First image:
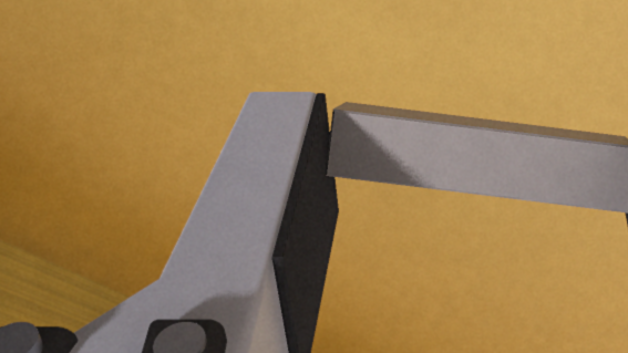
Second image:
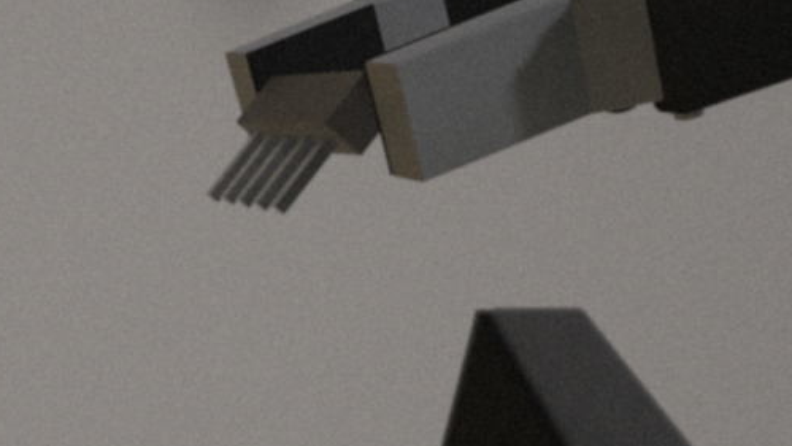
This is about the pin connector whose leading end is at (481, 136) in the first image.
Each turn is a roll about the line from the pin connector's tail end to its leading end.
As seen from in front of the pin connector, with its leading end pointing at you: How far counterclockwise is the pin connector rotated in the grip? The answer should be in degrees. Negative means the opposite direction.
7
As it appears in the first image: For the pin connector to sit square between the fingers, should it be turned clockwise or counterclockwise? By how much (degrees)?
counterclockwise, 7°
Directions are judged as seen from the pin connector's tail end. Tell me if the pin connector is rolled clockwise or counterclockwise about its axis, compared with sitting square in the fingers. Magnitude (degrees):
clockwise, 7°
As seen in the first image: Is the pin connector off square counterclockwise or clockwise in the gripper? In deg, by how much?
clockwise, 7°
